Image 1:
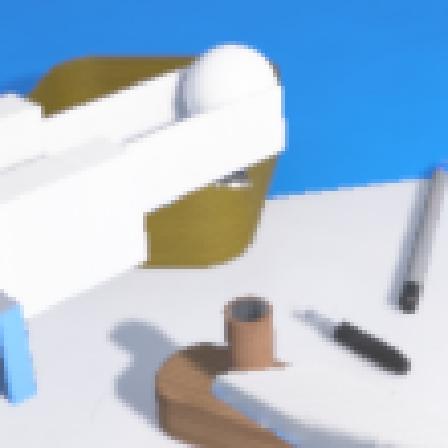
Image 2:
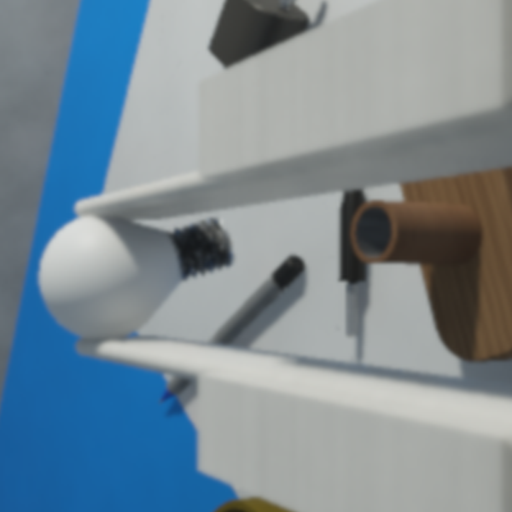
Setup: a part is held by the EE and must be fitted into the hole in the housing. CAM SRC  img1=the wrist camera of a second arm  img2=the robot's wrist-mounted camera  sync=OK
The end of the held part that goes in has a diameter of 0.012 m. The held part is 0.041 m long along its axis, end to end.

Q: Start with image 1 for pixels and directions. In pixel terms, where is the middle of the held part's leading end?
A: [231, 184]
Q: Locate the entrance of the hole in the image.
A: [247, 309]
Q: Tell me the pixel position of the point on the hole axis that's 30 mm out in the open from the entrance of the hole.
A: [242, 224]
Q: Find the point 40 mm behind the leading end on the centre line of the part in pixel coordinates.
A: [230, 48]
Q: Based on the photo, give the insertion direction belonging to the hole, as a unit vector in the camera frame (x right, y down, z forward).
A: [0.04, 0.91, 0.41]
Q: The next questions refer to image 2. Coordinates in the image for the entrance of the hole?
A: [373, 231]
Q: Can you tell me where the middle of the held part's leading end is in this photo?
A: [224, 241]
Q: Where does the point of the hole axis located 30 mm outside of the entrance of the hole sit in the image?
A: [270, 228]
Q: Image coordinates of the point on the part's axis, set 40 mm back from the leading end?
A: [46, 294]
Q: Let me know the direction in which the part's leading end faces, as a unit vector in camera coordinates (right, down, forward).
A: [0.95, -0.29, 0.10]
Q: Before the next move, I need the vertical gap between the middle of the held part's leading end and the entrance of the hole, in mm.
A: 42.3 mm
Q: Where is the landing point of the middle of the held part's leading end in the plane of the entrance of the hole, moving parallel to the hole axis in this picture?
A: [374, 245]
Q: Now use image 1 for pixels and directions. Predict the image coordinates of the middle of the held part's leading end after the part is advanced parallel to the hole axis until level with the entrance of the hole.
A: [239, 306]
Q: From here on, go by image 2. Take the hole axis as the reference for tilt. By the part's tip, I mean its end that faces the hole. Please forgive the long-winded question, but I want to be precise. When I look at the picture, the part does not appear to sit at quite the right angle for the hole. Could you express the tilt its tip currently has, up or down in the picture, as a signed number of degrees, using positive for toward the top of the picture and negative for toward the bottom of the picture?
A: +18°
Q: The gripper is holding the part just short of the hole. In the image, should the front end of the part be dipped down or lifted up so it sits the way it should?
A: down
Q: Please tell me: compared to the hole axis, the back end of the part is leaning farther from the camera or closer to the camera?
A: Farther
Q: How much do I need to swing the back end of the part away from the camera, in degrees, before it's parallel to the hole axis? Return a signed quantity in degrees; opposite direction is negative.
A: -18
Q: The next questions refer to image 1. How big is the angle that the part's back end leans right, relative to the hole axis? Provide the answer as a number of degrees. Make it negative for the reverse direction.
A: 3
